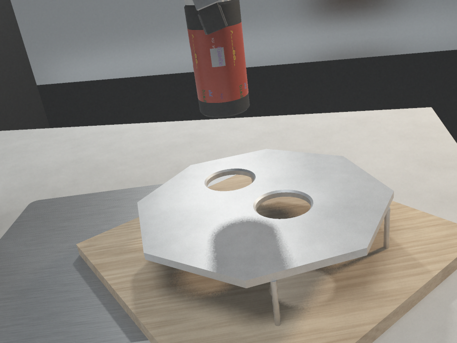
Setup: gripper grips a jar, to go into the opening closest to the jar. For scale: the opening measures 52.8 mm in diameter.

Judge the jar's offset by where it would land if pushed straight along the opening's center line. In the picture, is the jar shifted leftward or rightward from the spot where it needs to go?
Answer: It's shifted rightward.
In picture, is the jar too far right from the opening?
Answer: Yes
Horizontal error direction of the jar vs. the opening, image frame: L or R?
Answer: R
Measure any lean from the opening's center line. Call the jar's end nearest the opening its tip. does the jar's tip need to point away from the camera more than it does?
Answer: no
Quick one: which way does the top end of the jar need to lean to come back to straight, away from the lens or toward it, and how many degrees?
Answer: Away from the lens, 3°
